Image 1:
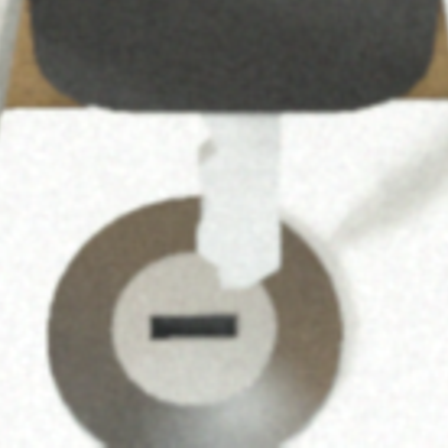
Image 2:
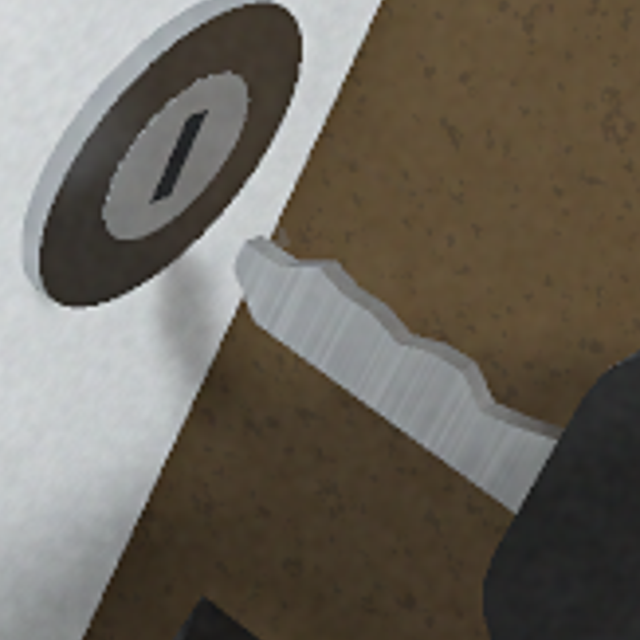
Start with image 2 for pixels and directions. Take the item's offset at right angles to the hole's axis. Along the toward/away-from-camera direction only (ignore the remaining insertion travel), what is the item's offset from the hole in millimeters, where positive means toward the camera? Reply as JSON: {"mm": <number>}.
{"mm": -2.2}
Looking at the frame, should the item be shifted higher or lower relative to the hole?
Higher
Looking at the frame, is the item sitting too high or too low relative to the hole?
Too low
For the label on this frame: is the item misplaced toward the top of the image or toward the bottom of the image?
Bottom
